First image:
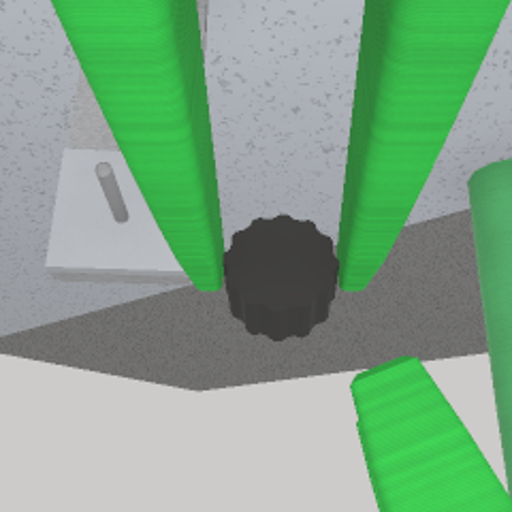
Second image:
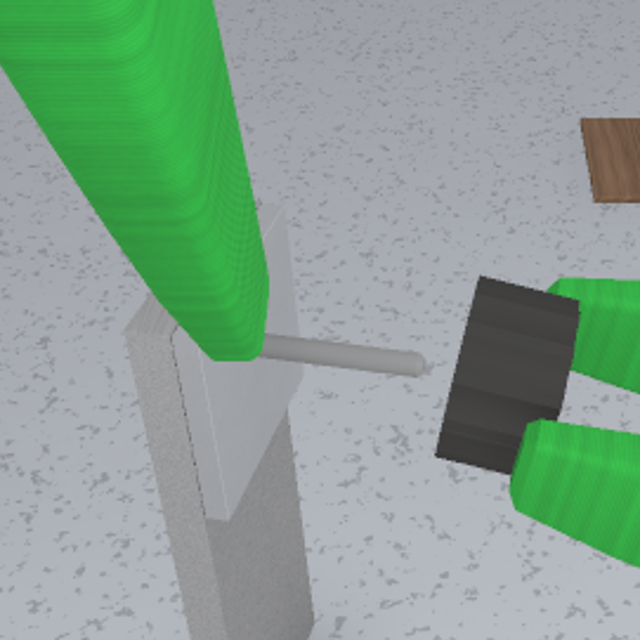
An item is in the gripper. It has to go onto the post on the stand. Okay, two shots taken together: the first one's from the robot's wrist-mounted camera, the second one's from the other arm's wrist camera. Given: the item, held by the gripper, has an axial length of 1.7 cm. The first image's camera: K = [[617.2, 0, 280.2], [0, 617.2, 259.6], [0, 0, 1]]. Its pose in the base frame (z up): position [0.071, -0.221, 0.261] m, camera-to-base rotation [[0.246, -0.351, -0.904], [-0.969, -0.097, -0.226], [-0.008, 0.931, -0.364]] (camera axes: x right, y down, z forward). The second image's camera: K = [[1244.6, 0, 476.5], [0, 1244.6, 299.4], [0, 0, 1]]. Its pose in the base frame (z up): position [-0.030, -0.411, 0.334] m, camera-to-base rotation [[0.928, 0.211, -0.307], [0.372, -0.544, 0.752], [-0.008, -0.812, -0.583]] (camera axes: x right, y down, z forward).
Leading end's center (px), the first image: (280, 293)
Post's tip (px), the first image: (102, 167)
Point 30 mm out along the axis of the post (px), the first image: (83, 117)
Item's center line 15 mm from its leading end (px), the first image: (280, 264)
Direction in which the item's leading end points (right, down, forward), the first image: [0.00, 0.55, 0.83]
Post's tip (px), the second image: (424, 366)
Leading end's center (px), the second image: (456, 365)
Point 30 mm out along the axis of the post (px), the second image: (552, 382)
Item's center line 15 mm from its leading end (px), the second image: (544, 387)
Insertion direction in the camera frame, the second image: [-0.98, -0.12, 0.17]
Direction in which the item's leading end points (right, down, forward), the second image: [-0.97, -0.24, -0.01]
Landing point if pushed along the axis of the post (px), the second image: (328, 349)
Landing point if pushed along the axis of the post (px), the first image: (275, 314)
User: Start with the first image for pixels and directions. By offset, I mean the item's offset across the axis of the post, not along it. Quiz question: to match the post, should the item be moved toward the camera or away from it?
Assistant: Away from it
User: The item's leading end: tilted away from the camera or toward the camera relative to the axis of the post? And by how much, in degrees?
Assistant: Toward, 13°
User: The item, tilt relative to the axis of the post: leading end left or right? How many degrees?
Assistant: Right, 2°
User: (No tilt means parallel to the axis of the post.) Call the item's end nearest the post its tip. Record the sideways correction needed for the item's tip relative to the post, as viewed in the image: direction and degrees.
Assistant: Left, 2°
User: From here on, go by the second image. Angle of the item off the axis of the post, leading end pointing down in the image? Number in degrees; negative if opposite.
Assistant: -7
